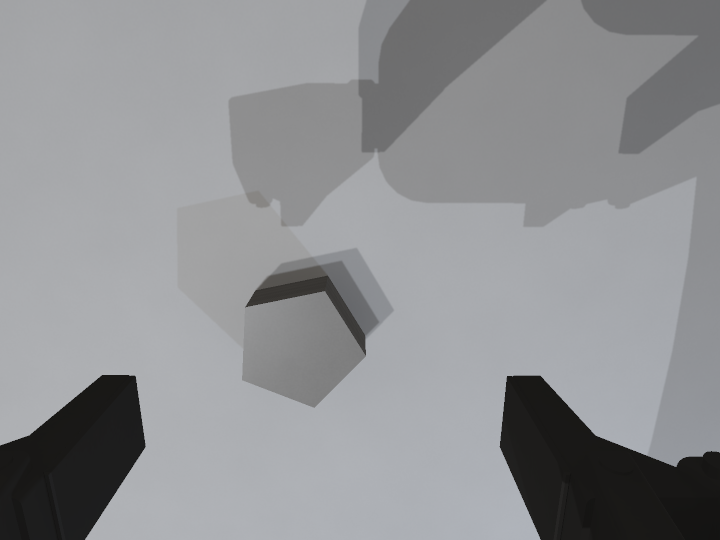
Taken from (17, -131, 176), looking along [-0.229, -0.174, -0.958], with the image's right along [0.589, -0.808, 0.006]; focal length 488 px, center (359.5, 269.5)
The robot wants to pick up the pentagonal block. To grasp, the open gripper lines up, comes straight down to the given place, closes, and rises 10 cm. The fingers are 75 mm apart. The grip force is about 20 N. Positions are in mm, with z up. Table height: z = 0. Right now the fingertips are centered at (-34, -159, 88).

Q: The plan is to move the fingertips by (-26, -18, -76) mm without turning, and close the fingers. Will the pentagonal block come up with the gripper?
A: Yes.

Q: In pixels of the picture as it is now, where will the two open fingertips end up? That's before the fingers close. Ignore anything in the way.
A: (236, 371) and (436, 371)

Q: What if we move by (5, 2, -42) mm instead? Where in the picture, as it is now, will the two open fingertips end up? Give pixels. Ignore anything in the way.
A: (206, 312) and (469, 313)

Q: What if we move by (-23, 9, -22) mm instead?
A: (101, 408) and (392, 408)

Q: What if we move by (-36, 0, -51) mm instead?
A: (154, 400) and (385, 400)

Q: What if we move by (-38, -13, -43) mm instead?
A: (177, 440) and (416, 440)

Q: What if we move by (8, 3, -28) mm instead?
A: (194, 321) and (485, 322)

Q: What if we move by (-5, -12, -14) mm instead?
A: (200, 417) and (510, 418)
